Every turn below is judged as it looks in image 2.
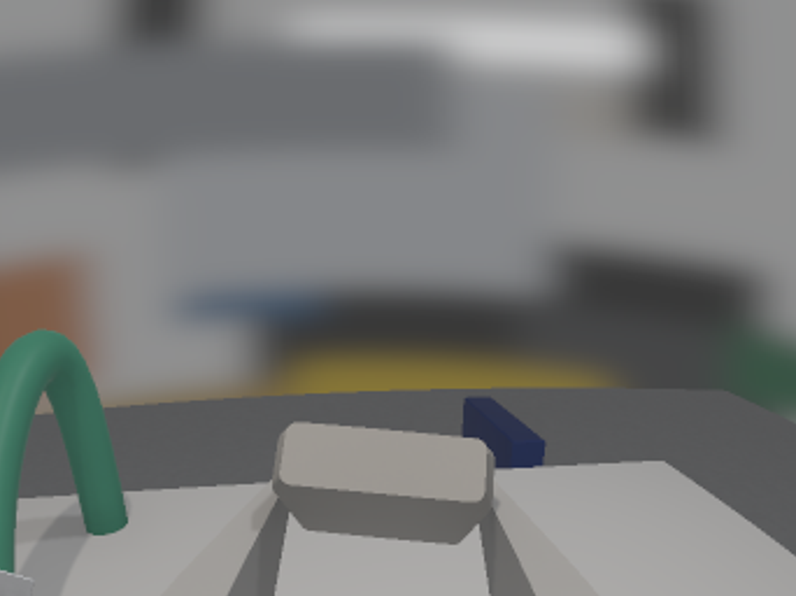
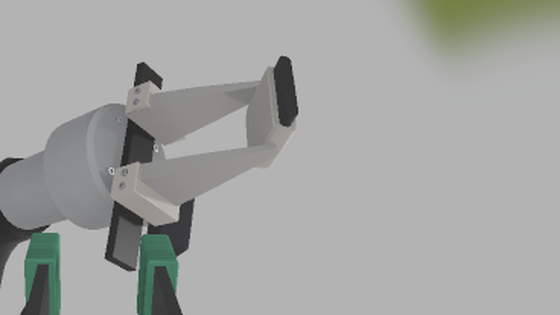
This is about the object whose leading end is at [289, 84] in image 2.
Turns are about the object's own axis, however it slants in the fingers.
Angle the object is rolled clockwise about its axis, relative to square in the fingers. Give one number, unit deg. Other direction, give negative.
-5
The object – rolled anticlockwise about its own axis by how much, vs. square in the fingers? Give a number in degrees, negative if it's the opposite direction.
5
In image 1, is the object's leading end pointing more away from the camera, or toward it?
Away
